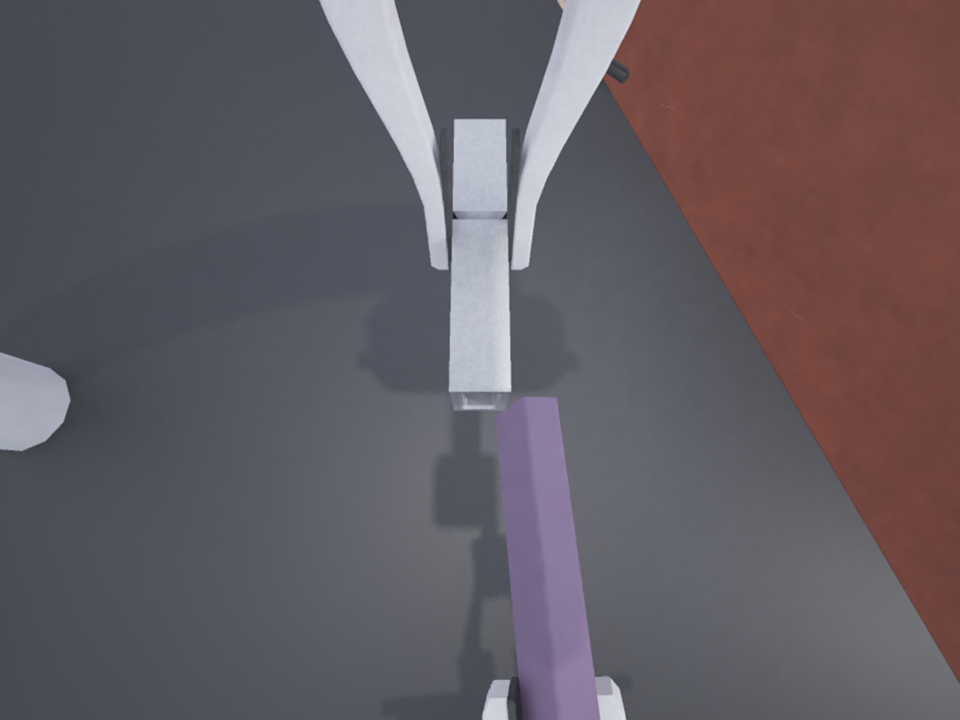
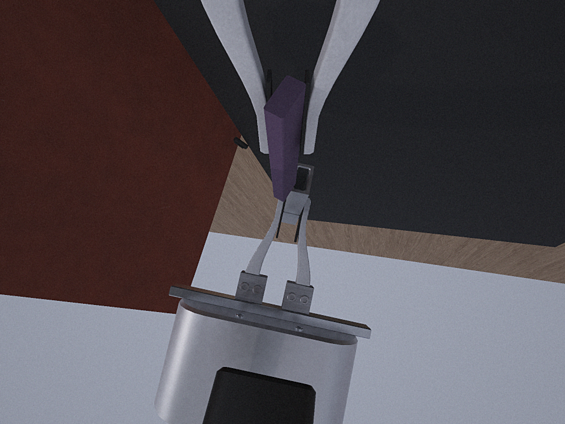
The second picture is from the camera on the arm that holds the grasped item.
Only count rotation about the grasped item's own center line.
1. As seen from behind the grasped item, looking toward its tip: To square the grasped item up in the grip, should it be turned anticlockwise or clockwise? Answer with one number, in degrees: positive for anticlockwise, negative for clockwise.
30
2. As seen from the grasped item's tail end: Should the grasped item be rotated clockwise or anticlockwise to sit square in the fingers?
Anticlockwise
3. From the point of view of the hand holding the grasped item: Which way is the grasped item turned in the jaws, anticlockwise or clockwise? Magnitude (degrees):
Clockwise, 30°
